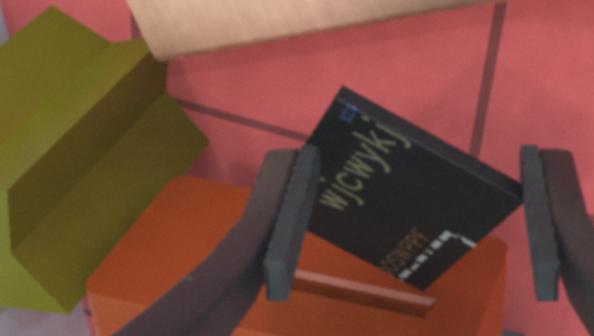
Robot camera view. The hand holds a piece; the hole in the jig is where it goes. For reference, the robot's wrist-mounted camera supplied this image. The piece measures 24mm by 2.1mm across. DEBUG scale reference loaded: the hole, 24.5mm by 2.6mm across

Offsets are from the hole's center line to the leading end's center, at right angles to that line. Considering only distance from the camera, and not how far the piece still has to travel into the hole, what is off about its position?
It is too far from the camera
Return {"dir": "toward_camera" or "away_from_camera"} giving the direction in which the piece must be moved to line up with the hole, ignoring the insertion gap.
{"dir": "toward_camera"}
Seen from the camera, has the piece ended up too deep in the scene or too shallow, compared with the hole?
Too deep
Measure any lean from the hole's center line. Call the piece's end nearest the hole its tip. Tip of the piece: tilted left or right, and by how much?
Left by 18°
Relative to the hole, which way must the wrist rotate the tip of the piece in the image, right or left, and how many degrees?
Right, 18 degrees
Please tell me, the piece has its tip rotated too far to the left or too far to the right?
Too far to the left.
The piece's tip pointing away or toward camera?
away
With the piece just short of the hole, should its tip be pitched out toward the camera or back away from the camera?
Out toward the camera
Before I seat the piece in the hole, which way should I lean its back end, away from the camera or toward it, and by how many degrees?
Away from the camera, by 29 degrees.
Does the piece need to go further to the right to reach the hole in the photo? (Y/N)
N
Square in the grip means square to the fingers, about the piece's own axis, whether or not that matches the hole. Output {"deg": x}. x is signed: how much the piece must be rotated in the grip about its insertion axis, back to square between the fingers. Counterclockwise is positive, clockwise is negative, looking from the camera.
{"deg": 21}
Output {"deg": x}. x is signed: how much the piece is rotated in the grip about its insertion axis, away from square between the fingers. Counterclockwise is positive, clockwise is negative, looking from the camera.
{"deg": -21}
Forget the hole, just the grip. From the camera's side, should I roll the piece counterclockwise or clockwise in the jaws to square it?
counterclockwise
